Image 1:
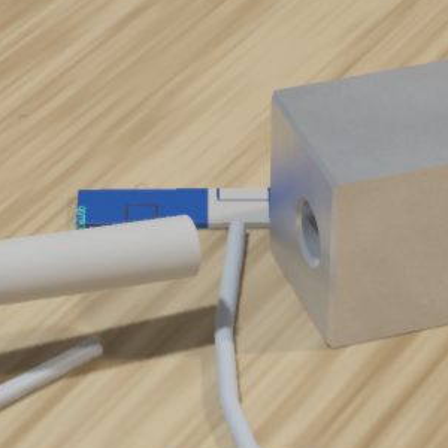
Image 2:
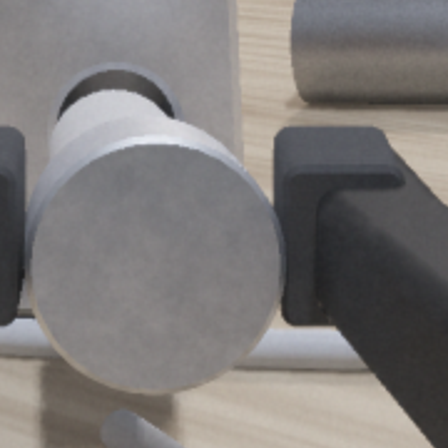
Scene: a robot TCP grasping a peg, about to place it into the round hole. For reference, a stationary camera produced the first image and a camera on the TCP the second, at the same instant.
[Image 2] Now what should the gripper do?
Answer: Swing the peg's back end 2° to the left and 5° toward the bottom of the picture, pivoting on its leading end. Move the peg 3 mm toward the bottom of the picture. Then guide it straight in.

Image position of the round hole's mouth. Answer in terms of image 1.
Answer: [307, 232]

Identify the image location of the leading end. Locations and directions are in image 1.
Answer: [189, 246]

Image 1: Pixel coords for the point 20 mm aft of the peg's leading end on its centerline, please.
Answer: [105, 258]

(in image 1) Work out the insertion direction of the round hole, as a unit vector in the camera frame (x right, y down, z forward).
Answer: [0.95, -0.20, 0.24]

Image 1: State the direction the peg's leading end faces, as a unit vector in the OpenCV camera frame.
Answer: [0.93, -0.15, 0.33]

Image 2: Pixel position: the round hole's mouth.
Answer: [116, 130]

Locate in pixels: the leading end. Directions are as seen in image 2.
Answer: [114, 155]

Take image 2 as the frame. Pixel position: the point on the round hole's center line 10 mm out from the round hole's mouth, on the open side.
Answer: [116, 146]

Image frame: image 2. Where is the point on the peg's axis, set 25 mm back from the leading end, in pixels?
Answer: [124, 182]

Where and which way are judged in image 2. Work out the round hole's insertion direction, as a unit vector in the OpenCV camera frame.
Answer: [-0.01, -0.23, 0.97]

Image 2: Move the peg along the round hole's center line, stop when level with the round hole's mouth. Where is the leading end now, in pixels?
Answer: [114, 108]

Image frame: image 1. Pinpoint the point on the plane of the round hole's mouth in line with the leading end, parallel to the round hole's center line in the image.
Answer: [307, 223]

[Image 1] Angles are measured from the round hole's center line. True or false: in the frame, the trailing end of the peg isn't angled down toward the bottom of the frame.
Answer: True

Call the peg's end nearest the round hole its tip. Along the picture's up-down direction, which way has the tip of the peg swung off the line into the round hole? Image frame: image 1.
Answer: Downward
